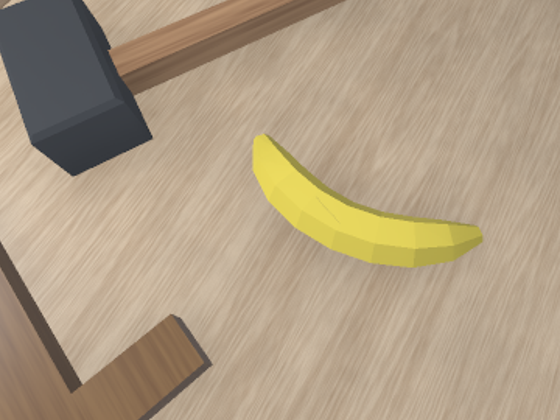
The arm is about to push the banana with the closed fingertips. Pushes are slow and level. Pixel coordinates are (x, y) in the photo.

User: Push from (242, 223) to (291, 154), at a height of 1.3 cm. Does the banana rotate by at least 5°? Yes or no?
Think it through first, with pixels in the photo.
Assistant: In the photo, it goes mostly up.
The center of mass is at (348, 214).
The push's line passes left of the center of mass.
Pushing up, left of the center of mass, turns it clockwise.
Answer: Yes
